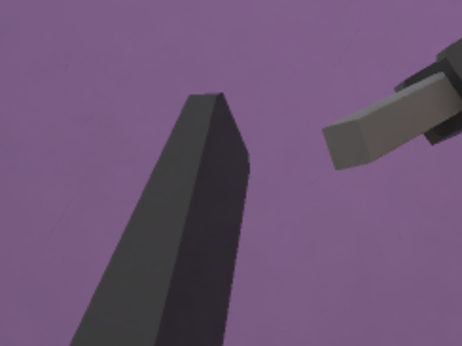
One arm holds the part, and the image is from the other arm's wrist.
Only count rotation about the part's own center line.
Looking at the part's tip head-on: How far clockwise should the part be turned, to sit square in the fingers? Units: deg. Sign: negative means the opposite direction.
-19.3

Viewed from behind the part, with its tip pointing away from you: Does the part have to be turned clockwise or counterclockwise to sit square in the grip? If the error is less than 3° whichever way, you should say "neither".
clockwise

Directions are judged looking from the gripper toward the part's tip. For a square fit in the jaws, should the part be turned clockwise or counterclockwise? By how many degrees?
19.3° clockwise
